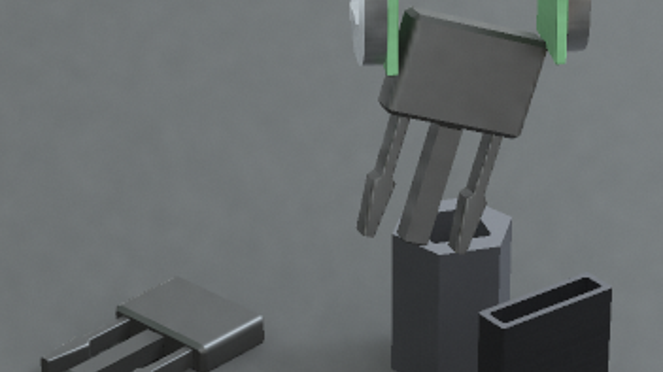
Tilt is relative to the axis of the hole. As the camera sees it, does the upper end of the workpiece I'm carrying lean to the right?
Yes

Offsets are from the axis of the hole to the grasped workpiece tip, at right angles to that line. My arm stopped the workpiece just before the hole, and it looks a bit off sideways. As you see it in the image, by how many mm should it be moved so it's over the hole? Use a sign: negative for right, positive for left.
-25.8 mm

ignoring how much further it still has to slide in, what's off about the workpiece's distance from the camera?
it's too close

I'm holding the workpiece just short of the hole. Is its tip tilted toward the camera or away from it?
Toward the camera.

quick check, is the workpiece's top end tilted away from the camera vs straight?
yes

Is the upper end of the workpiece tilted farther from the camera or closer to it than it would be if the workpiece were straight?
farther
